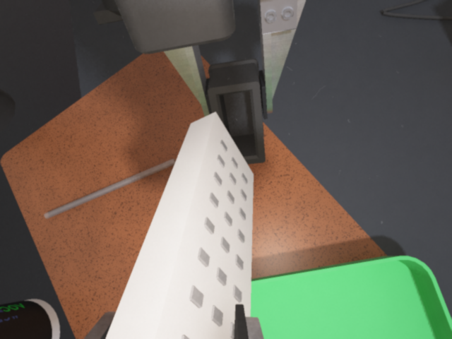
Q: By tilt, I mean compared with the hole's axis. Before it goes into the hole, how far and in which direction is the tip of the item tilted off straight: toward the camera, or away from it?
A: 3° away from the camera

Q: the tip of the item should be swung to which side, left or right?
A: left

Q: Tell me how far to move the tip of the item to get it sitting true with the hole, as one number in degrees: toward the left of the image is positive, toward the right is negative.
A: 4°

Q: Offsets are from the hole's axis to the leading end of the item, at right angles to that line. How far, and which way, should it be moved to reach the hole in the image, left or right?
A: 8.7 mm right

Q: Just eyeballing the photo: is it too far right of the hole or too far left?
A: It's too far left.

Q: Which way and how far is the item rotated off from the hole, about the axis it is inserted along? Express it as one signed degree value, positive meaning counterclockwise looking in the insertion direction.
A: +20°

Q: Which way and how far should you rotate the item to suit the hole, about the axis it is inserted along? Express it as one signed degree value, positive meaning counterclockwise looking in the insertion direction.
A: -20°

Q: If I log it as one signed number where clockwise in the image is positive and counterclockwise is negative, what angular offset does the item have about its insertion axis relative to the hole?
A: -20°

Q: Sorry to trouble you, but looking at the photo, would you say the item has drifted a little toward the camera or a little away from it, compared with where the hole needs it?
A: toward

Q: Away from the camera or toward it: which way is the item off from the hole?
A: toward
